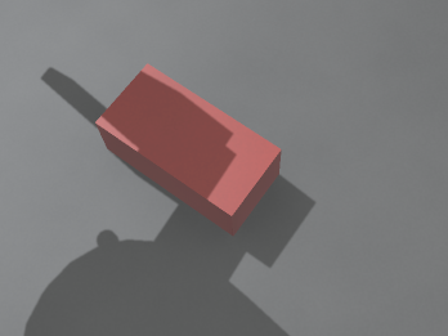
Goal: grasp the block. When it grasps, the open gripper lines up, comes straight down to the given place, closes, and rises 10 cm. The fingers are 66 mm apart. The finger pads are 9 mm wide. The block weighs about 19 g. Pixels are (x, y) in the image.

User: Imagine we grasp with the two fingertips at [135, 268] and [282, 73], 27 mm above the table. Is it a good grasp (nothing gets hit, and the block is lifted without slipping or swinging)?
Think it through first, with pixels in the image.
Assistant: Way in: clear.
Between the pads: nothing. They close 8 mm short of it.
Answer: No.
